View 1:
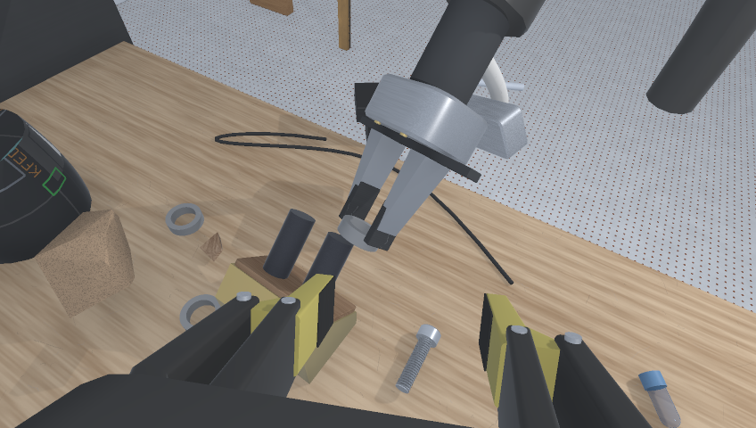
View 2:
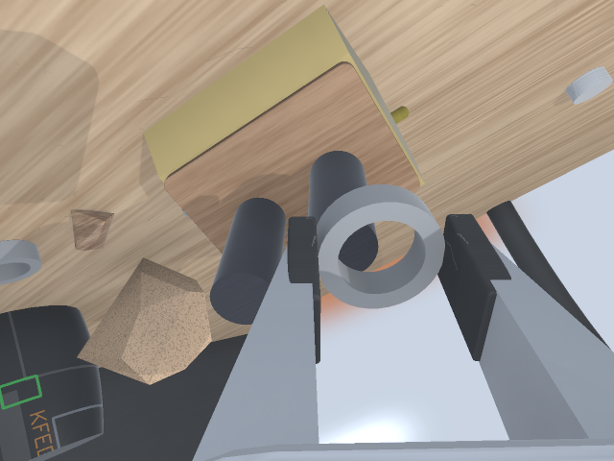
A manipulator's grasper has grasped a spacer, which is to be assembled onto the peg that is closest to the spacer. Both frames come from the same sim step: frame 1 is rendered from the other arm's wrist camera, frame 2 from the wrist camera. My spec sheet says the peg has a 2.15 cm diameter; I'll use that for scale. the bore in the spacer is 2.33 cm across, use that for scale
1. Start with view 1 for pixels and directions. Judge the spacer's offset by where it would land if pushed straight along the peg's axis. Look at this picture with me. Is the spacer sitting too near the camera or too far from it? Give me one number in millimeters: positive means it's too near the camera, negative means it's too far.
+2.4 mm
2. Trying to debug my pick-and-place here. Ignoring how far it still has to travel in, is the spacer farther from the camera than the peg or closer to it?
Closer
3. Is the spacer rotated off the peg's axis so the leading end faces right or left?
left
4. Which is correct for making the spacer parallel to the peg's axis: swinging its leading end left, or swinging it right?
right
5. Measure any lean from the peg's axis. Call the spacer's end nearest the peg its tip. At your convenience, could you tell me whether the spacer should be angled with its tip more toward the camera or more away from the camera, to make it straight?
Toward
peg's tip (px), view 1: [341, 238]
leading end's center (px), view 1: [357, 238]
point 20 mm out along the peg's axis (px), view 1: [353, 214]
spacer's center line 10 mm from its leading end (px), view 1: [363, 227]
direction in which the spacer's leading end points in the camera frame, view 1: [-0.50, 0.84, 0.22]
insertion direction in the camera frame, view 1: [-0.45, 0.88, 0.13]
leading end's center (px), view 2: [373, 238]
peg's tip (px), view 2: [342, 248]
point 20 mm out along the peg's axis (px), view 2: [345, 290]
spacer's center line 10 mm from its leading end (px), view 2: [381, 258]
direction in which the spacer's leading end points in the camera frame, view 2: [-0.09, -0.52, 0.85]
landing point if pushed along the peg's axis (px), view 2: [371, 227]
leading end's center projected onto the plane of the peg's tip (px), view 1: [353, 245]
